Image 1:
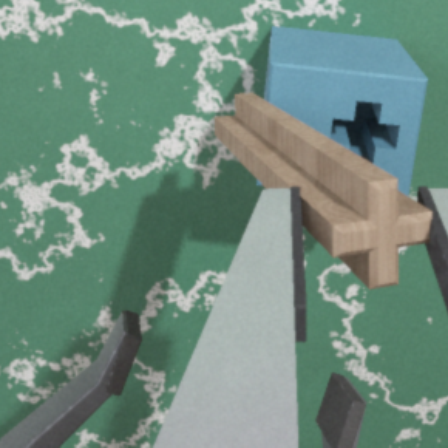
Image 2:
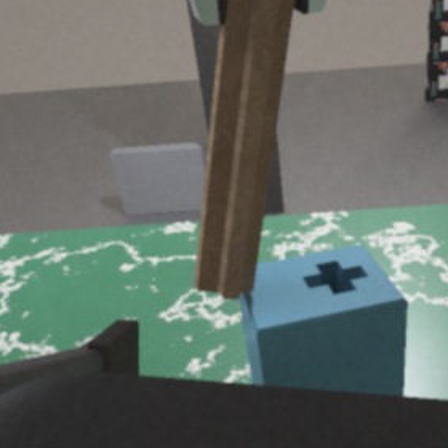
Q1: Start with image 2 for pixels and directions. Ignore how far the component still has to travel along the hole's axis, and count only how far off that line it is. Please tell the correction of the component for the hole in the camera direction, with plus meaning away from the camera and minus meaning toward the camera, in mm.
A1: +6.5 mm
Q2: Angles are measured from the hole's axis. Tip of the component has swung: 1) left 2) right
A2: 1
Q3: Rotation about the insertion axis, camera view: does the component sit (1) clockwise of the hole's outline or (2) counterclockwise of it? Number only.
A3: 2
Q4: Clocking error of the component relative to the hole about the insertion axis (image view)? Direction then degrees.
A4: CCW 6 deg
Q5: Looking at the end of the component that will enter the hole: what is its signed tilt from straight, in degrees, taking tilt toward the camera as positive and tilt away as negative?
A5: 13°
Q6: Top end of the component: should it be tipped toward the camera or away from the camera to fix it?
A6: toward
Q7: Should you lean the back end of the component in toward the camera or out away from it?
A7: toward
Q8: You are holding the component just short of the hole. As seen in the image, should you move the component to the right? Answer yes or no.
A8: Yes
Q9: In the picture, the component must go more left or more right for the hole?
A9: More right
